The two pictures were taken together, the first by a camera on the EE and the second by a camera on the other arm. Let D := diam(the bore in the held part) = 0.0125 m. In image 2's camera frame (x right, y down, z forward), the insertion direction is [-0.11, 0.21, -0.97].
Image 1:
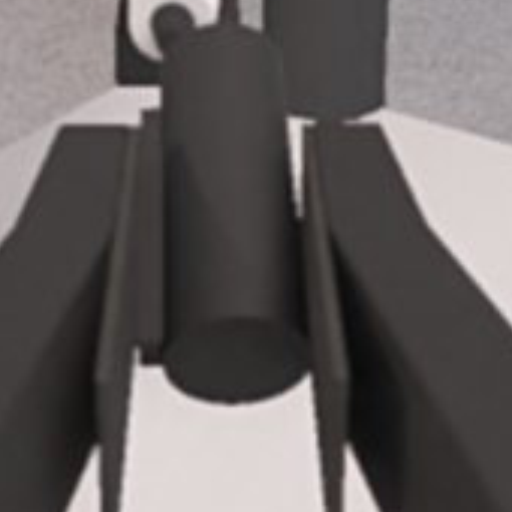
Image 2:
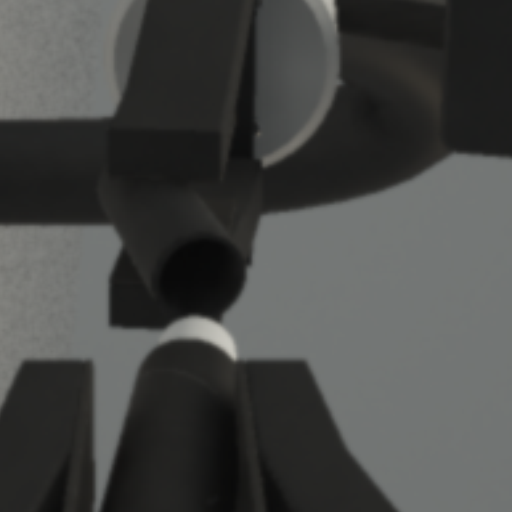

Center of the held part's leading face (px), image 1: [221, 64]
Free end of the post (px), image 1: [170, 44]
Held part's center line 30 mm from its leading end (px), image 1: [233, 279]
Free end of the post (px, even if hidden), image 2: [200, 333]
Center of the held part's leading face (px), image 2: [200, 278]
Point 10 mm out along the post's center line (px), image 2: [205, 304]
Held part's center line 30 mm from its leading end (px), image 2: [150, 204]
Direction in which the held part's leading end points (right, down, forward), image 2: [0.25, 0.24, -0.94]
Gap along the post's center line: 5.2 mm
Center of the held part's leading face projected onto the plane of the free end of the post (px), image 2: [197, 292]
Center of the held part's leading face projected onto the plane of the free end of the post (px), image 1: [221, 47]
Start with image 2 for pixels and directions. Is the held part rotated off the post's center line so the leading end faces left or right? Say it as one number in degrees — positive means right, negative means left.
+21
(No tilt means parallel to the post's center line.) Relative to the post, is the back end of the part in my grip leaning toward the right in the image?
No
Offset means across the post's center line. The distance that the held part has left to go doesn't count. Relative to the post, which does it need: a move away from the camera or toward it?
away
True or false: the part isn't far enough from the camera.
True
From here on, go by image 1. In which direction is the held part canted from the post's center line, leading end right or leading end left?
Left
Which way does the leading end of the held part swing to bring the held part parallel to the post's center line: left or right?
Right
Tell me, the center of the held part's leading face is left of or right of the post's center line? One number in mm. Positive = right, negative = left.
+6.3
